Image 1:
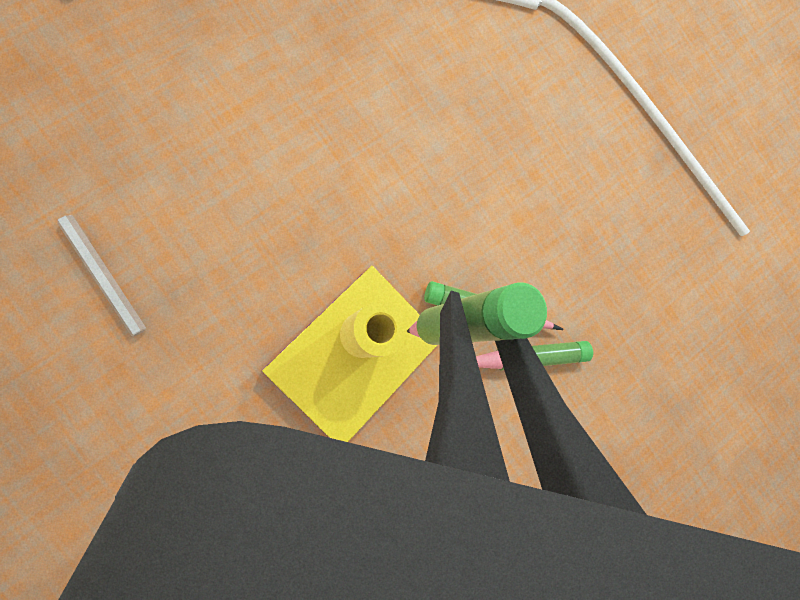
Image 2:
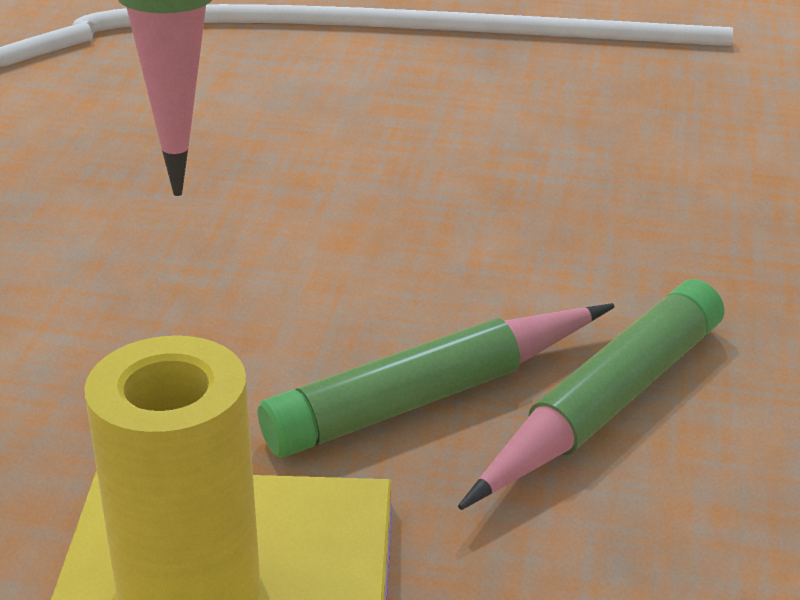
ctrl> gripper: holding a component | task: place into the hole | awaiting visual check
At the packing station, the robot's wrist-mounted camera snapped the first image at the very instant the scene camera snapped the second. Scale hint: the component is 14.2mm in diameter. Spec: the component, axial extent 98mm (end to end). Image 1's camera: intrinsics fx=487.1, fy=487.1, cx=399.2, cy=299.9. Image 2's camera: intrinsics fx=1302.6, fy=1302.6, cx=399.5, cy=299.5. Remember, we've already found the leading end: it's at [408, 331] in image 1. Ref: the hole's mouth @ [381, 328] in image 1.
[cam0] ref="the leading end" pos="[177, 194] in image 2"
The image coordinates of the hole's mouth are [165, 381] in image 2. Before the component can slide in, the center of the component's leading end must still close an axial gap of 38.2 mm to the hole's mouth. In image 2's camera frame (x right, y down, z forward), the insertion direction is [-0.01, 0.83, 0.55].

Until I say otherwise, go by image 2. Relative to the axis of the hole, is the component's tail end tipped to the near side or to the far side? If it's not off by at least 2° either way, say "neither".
neither

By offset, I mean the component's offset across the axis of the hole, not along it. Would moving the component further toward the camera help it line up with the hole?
No

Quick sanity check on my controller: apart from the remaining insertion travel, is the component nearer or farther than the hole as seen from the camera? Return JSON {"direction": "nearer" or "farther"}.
{"direction": "nearer"}

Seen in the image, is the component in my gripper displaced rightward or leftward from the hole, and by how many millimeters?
Rightward, 5.3 mm

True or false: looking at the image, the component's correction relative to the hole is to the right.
False
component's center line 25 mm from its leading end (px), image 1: [427, 327]
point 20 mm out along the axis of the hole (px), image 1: [390, 325]
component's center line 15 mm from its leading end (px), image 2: [172, 109]
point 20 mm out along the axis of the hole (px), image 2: [155, 287]
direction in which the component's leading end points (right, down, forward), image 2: [-0.04, 0.84, 0.54]
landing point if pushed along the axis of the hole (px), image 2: [196, 382]
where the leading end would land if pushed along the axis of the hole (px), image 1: [388, 336]

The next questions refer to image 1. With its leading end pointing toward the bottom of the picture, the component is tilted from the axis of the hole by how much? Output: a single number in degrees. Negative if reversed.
-1
